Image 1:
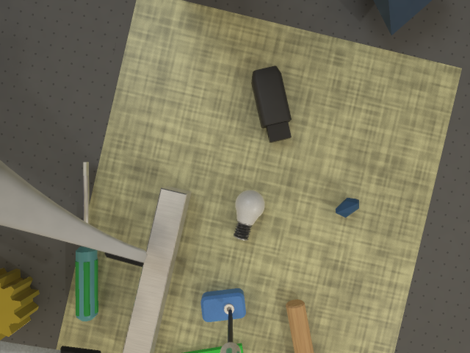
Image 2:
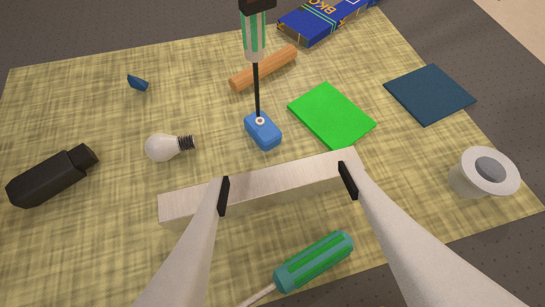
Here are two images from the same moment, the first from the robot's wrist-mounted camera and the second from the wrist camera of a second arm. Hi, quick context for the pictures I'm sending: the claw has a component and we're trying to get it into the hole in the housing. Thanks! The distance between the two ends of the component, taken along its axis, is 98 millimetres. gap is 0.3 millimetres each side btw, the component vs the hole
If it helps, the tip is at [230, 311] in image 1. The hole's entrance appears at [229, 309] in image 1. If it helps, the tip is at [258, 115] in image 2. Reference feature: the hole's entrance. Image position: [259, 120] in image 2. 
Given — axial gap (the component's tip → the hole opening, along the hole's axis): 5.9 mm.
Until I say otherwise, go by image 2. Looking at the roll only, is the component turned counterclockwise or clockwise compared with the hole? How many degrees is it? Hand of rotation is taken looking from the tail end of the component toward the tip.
Can't tell exactly from this view: somewhere between 47 degrees clockwise and 6 degrees counterclockwise. I'd look again from closer, or from another side.
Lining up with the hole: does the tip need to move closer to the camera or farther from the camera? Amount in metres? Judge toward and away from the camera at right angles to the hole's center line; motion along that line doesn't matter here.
0.0003 m closer
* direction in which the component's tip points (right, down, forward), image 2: [-0.01, 0.47, 0.88]
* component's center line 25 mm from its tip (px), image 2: [256, 92]
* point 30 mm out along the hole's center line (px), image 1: [229, 328]
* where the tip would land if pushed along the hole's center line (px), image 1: [230, 308]
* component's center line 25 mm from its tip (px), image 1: [230, 327]
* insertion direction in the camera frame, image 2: [-0.01, 0.47, 0.88]
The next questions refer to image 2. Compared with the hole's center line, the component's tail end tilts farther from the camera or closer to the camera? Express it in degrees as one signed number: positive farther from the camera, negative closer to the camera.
0
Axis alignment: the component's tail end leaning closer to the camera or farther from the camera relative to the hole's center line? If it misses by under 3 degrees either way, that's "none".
none
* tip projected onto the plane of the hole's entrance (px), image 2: [258, 120]
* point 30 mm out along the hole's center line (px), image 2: [258, 94]
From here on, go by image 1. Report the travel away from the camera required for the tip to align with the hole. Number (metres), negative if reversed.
0.0009
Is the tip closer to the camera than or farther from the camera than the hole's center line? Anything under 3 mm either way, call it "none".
none
